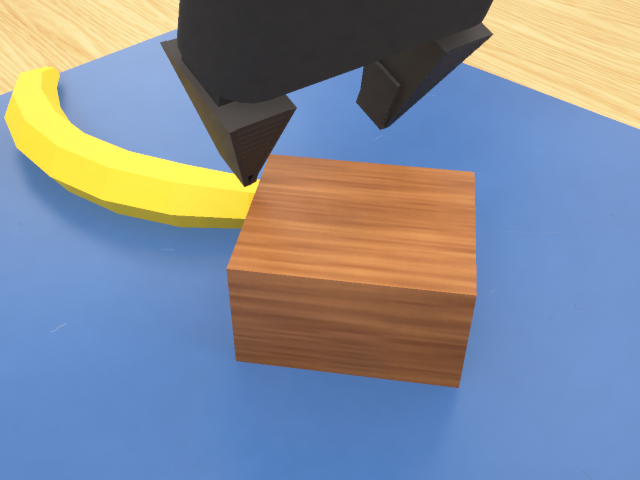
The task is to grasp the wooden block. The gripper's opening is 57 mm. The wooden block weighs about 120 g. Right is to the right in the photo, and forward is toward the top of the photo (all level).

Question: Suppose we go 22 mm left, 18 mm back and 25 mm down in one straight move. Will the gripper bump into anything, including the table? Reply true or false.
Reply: true
